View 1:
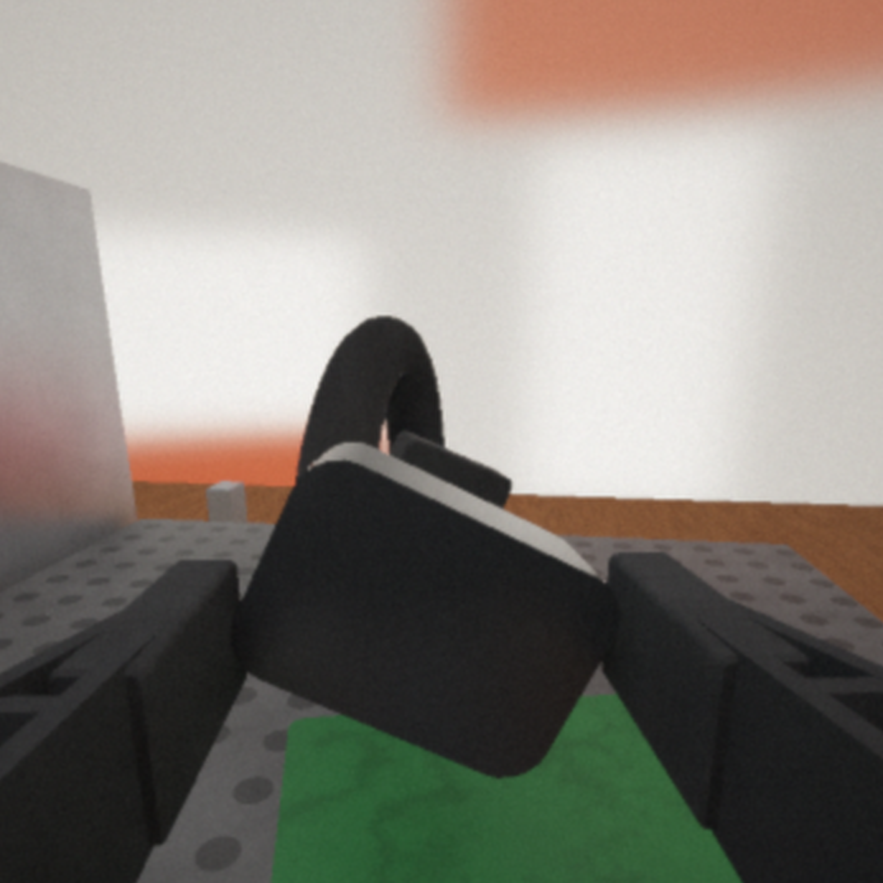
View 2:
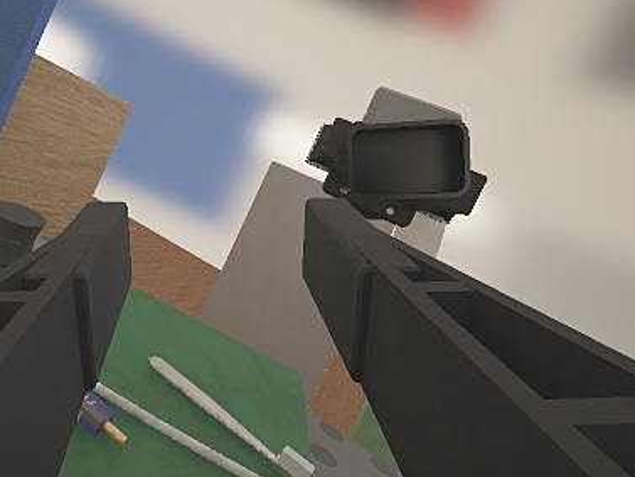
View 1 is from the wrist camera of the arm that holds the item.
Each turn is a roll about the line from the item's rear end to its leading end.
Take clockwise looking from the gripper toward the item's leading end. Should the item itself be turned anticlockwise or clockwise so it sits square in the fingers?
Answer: anticlockwise
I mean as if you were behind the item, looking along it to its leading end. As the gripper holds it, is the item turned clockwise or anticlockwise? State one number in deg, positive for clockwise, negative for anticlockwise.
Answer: +27
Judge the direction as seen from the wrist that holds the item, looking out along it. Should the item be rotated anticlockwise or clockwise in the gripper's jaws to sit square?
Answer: anticlockwise
